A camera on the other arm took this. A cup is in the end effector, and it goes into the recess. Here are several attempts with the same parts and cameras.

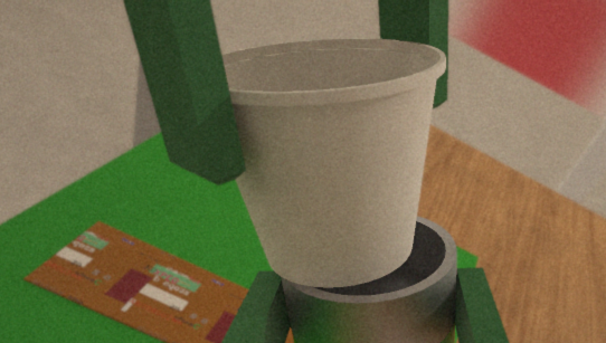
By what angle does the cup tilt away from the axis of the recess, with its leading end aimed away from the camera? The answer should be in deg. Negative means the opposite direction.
0
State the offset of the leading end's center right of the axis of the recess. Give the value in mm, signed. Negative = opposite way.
-6.4
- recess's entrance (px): (368, 250)

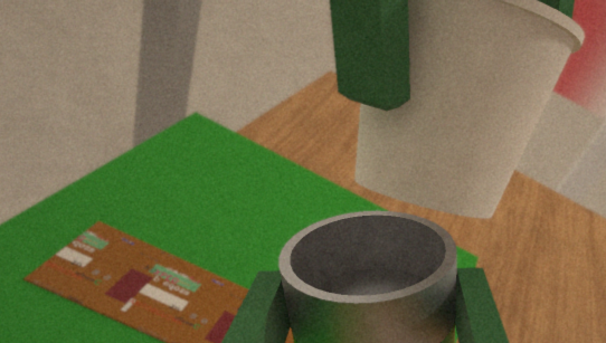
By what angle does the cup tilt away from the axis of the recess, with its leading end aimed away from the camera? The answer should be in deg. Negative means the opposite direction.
-17
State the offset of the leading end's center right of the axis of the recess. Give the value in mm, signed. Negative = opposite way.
+13.9
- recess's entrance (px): (368, 250)

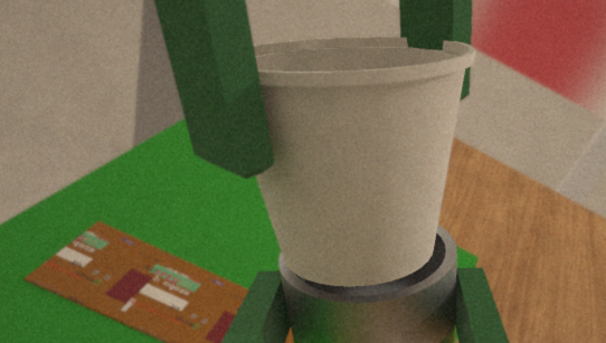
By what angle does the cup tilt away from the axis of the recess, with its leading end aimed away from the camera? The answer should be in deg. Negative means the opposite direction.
-3
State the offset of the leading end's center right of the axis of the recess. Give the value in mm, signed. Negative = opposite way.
-2.0
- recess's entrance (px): (368, 250)

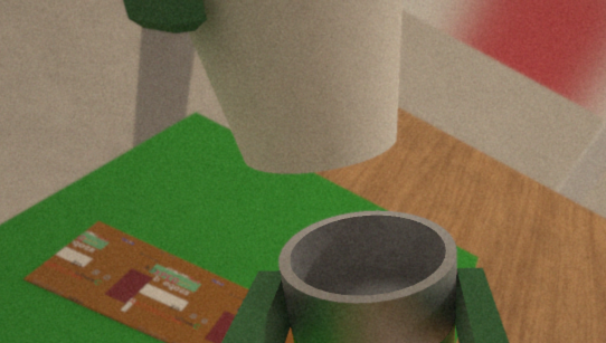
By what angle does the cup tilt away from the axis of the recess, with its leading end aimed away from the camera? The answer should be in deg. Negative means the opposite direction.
-2
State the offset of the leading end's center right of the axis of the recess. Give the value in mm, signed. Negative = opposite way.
-8.3
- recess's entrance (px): (368, 250)

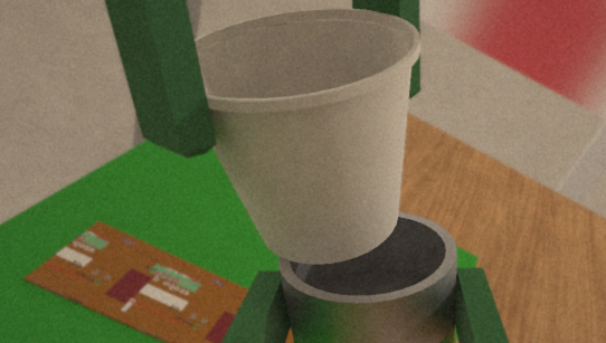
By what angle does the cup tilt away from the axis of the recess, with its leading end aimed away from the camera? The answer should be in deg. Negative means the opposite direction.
+9
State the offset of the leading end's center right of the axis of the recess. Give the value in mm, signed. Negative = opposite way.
-8.4
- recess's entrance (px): (368, 250)

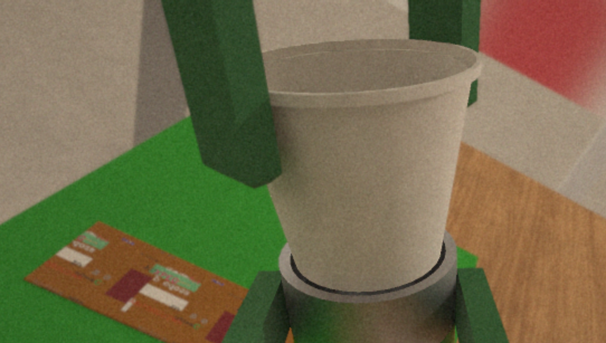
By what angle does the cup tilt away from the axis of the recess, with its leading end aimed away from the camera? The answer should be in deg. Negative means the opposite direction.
0
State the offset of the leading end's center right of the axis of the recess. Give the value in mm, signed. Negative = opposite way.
0.0
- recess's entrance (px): (368, 250)

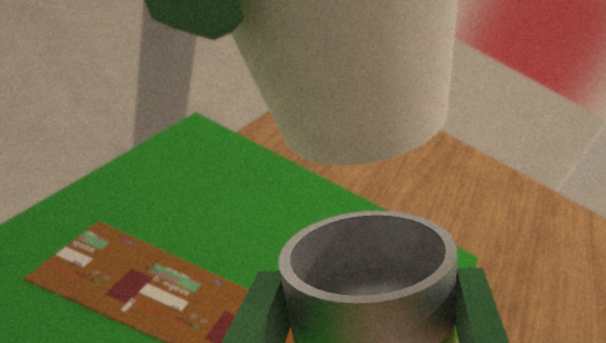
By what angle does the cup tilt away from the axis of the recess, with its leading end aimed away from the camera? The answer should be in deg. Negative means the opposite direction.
+10
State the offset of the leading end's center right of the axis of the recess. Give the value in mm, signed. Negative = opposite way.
+1.6
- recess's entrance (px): (368, 250)

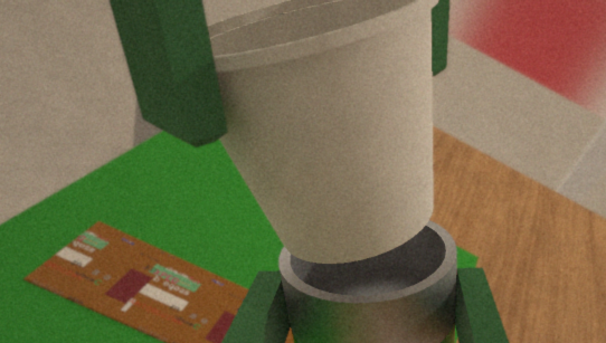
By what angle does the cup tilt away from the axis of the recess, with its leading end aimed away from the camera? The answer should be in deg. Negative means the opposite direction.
+2
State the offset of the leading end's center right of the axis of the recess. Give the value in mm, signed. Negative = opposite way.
-1.8
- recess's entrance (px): (368, 250)
